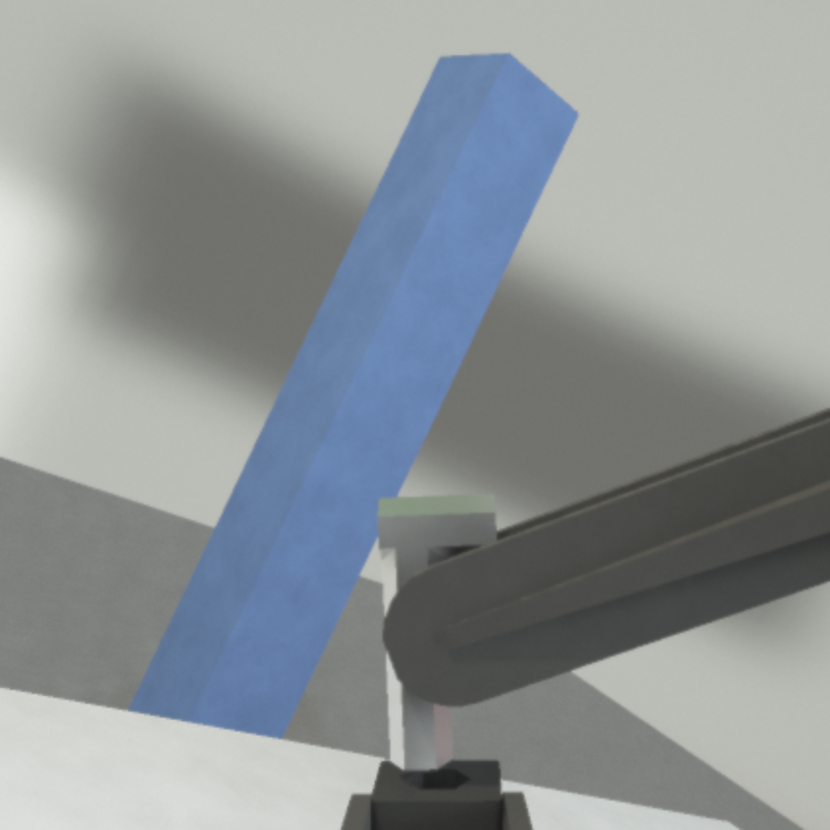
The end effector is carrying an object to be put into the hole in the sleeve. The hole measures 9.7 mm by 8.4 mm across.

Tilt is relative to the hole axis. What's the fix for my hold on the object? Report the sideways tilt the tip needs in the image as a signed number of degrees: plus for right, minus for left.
-2°
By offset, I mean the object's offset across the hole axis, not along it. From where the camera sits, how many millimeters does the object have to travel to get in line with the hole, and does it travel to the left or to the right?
2.3 mm, to the right
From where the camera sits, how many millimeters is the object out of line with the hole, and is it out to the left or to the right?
2.3 mm, to the left
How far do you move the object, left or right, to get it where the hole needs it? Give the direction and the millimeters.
2.3 mm right
